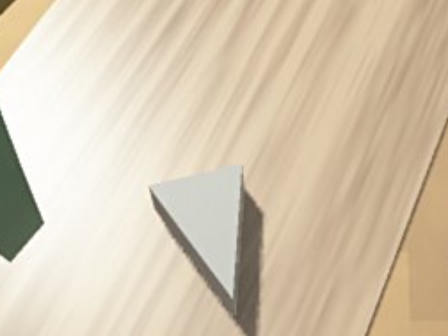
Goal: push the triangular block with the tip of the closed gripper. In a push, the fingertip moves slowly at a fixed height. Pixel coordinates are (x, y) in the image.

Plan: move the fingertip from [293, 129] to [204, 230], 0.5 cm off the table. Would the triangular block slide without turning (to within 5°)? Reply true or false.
false
